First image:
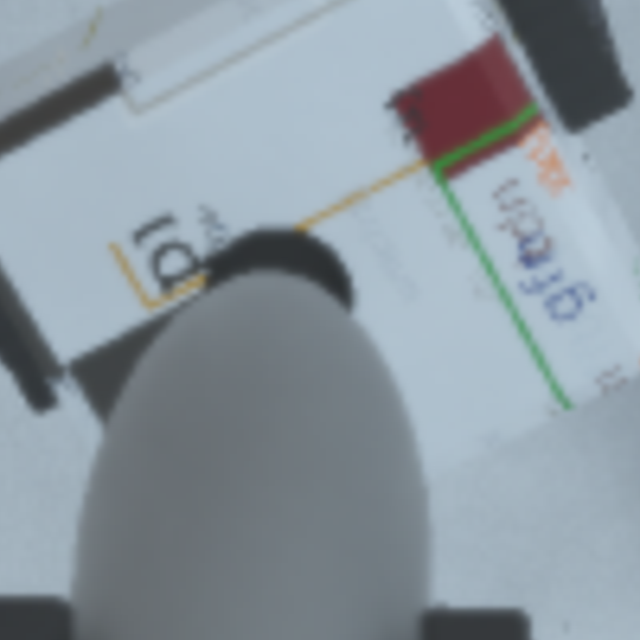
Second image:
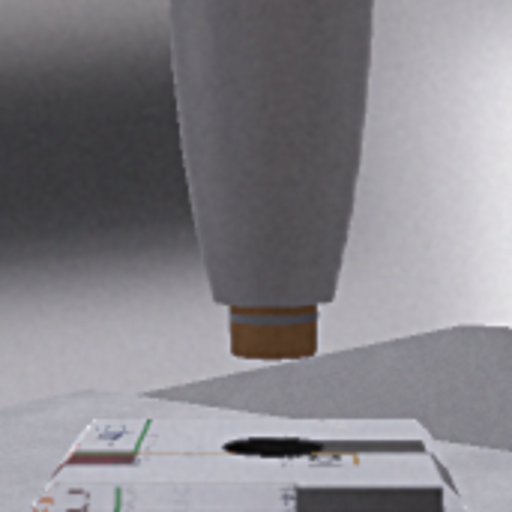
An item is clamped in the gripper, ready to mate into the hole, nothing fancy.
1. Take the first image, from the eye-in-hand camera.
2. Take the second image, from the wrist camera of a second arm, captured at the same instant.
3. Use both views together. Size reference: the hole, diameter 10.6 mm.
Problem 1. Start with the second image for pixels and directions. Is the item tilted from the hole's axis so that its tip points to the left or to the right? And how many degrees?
0.4° right
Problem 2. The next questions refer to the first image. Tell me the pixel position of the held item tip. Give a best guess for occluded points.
[270, 336]
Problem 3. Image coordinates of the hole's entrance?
[278, 299]
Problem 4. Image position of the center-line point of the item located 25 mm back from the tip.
[261, 453]
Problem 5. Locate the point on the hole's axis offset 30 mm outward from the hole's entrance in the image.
[265, 432]
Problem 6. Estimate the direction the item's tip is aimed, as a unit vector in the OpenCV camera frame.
[0.03, -0.35, 0.94]
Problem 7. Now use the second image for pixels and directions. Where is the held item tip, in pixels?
[274, 354]
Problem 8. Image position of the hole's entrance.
[273, 446]
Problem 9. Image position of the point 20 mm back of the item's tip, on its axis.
[272, 160]
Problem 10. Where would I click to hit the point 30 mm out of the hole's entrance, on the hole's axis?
[272, 161]
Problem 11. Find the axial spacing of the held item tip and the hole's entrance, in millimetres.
10
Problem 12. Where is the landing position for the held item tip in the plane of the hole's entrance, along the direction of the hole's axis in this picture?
[274, 447]
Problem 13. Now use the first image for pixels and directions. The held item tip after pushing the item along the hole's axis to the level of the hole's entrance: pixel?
[274, 295]
